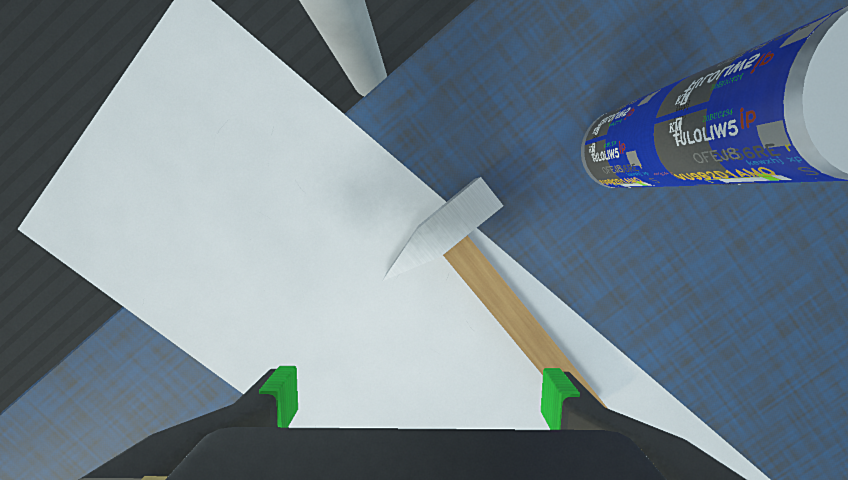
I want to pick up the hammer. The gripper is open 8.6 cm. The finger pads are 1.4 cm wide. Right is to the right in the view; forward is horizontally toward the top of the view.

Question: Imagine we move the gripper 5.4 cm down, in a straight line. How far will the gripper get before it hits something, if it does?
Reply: All the way

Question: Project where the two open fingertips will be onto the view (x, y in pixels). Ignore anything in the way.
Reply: (337, 326) and (503, 328)
